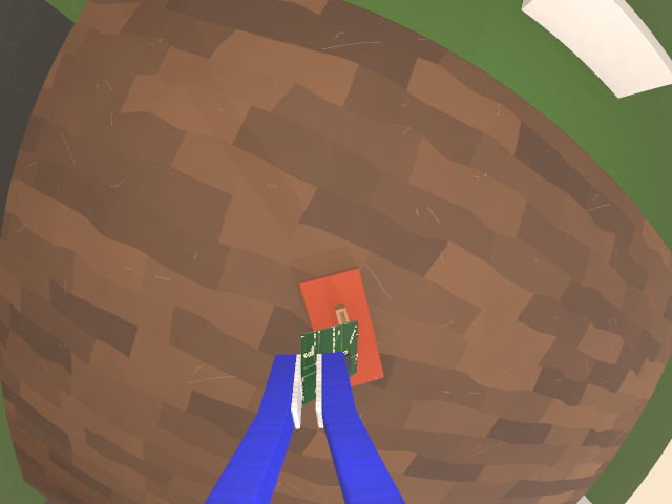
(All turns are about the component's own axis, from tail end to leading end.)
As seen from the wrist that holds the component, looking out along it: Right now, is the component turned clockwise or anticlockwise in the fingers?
clockwise
